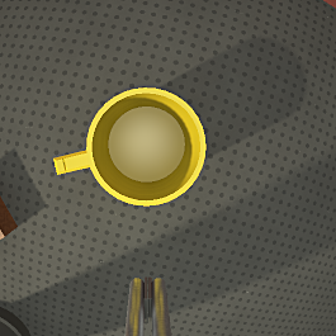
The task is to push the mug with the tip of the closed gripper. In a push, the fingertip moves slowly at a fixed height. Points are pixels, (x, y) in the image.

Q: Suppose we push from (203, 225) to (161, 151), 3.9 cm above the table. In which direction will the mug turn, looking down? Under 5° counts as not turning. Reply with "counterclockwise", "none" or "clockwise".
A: counterclockwise
